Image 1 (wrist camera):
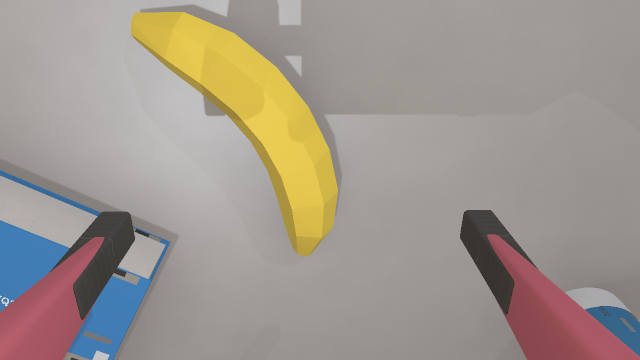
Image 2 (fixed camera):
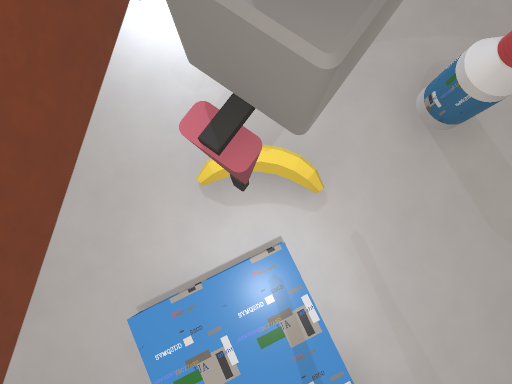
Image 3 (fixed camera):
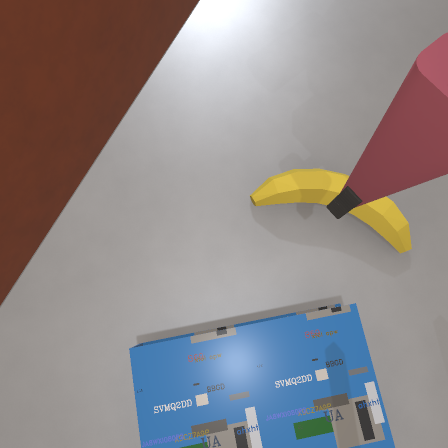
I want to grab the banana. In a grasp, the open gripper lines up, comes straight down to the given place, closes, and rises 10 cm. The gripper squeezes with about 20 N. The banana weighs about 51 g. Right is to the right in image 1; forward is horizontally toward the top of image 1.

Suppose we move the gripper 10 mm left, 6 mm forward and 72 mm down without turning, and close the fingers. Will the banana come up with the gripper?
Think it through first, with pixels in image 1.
Open fingertips: [167, 128] and [387, 128]
Their height above the table: 7 mm
Way in: clear.
The fingers overlap it by 17 mm from their tips.
Width at the pads: 37 mm
Once gripped, the pads press on it about 5° from head-on.
Weight: about 51 g
Center of mass: [266, 131], 4 mm horizontally from the middle of where it's gripped
The pads can hold that.
Answer: Yes.
